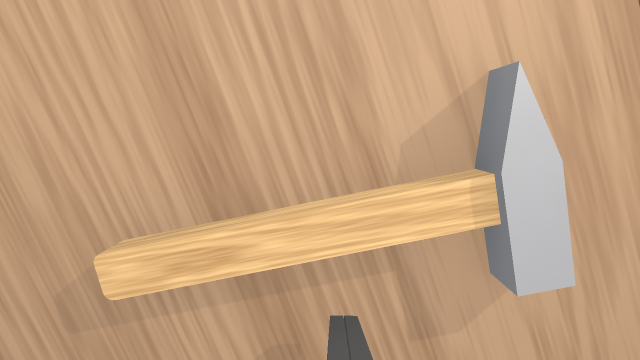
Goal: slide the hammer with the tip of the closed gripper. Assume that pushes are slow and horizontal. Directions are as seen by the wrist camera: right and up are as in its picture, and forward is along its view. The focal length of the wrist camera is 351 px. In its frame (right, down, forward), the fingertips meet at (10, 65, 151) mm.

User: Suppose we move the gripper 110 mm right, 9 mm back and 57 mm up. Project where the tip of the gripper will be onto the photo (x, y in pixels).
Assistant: (617, 200)

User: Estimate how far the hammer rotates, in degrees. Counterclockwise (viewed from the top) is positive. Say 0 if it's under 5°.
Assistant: 59

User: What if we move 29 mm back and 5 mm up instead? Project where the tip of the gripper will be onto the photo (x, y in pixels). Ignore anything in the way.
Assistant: (348, 352)
